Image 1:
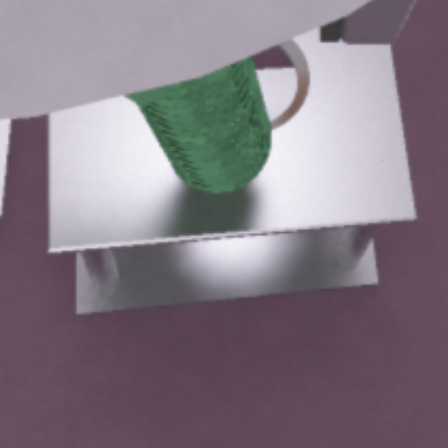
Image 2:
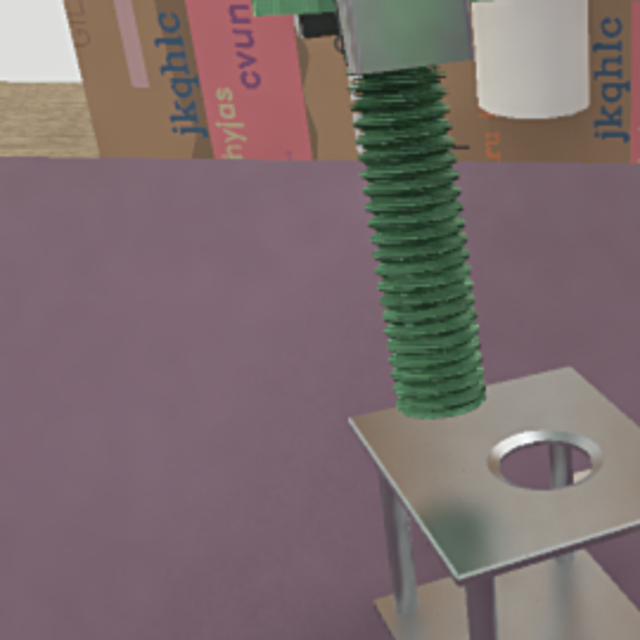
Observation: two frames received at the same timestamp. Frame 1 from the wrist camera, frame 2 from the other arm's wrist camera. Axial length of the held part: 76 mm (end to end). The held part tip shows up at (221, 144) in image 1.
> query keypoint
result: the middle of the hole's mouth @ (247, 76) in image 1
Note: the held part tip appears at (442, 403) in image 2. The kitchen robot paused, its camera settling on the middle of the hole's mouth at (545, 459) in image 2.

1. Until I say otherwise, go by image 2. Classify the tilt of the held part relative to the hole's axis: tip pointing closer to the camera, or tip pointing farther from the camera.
closer
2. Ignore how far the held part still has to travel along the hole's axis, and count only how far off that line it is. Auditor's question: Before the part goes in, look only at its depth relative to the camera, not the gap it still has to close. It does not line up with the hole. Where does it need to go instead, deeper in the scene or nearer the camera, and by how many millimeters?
Deeper in the scene, 1 mm
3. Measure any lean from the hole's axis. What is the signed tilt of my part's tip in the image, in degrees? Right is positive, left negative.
3°
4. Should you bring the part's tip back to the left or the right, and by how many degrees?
The left, 3°
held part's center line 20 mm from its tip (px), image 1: (200, 93)
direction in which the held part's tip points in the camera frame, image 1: [-0.01, 0.43, 0.90]
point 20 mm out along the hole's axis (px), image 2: (541, 359)
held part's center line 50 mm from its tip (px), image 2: (399, 102)
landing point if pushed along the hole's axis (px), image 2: (448, 467)
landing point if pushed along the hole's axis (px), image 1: (219, 172)
